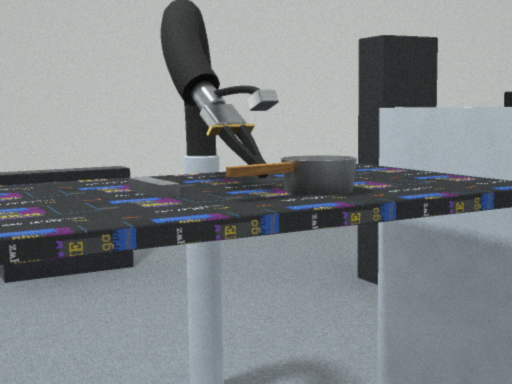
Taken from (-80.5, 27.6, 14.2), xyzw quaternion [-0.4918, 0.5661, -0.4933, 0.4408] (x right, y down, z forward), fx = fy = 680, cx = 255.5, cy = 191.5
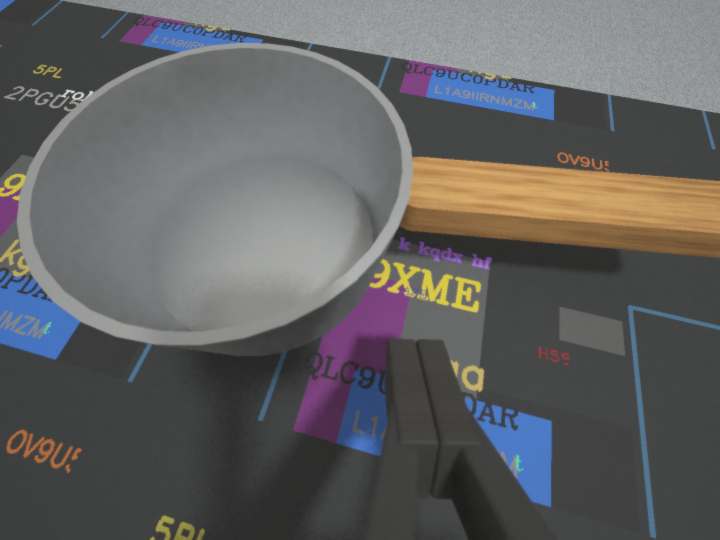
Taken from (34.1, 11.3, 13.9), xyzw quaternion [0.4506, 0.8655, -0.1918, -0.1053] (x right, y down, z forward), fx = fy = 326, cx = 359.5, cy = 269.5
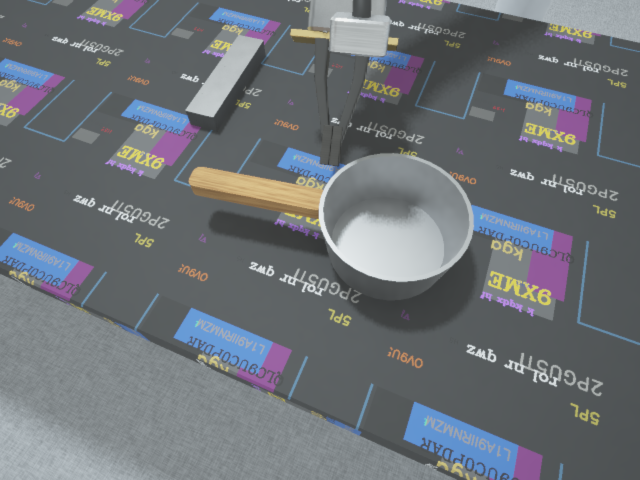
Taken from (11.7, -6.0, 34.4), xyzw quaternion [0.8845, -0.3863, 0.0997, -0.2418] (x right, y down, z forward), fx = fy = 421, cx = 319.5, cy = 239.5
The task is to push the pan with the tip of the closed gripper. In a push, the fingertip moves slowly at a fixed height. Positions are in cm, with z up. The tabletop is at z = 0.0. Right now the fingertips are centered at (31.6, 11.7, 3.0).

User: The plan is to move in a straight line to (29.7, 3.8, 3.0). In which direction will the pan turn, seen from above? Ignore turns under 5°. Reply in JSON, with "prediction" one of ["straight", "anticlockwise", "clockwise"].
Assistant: {"prediction": "straight"}

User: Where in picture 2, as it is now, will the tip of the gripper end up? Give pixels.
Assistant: (269, 207)

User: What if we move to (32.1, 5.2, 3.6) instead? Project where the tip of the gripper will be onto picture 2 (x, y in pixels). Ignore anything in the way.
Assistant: (249, 261)

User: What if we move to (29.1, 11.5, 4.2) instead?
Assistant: (453, 286)

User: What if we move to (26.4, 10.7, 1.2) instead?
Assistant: (448, 256)

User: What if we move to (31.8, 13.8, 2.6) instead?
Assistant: (463, 405)

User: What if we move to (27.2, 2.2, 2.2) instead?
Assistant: (282, 166)
